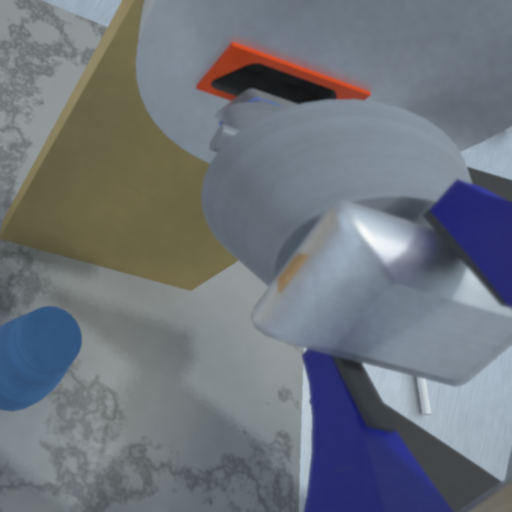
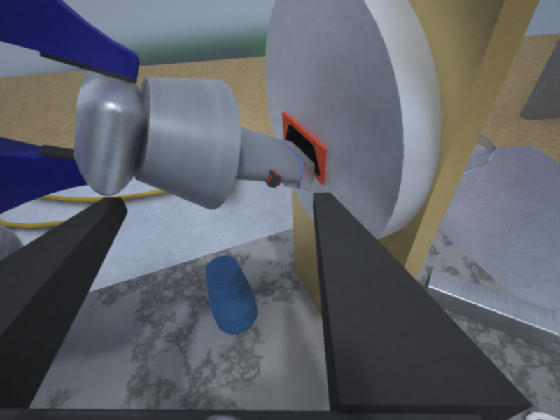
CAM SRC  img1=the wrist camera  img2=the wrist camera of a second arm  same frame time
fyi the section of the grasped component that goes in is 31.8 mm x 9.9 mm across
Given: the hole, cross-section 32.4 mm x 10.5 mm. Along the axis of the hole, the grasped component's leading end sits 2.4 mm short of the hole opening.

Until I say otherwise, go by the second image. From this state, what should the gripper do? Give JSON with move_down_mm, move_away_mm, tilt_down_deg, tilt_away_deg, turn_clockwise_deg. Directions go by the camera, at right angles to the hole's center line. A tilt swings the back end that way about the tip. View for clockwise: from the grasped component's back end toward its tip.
{"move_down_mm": -6.4, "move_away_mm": -1.1, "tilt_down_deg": 23, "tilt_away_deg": 17, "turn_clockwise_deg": 0}
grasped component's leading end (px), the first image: (275, 116)
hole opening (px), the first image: (281, 92)
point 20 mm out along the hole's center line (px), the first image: (281, 157)
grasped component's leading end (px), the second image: (299, 162)
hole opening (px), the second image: (301, 146)
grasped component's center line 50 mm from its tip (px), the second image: (185, 138)
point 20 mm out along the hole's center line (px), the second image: (258, 158)
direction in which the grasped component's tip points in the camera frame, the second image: [0.83, 0.07, 0.55]
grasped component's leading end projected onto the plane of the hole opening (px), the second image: (303, 160)
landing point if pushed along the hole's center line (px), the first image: (275, 108)

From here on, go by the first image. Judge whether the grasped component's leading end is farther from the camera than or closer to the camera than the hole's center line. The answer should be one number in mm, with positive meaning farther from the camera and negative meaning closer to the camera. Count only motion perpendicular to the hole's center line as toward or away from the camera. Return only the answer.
6

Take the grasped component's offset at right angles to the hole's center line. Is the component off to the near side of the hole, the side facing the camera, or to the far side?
far

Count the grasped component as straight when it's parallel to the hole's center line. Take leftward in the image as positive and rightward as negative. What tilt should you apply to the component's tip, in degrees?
-16°

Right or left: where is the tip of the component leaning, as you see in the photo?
left
